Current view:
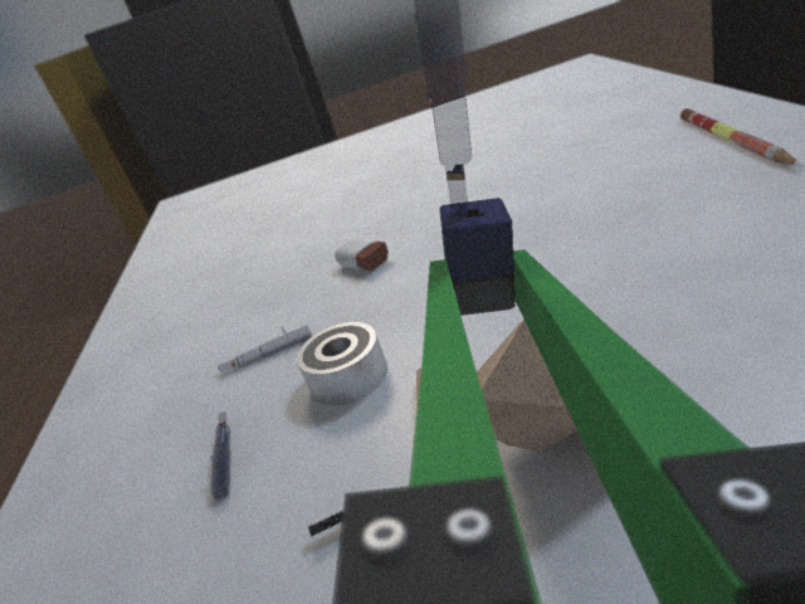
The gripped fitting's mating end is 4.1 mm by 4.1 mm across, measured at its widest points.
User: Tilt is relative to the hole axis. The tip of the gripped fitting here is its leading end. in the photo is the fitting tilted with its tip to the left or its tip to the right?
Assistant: right

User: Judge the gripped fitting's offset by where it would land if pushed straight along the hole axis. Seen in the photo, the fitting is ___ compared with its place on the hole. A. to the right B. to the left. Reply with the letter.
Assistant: B

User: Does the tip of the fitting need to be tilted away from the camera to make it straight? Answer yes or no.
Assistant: no

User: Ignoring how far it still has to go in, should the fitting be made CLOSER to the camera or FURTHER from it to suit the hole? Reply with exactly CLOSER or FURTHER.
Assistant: CLOSER
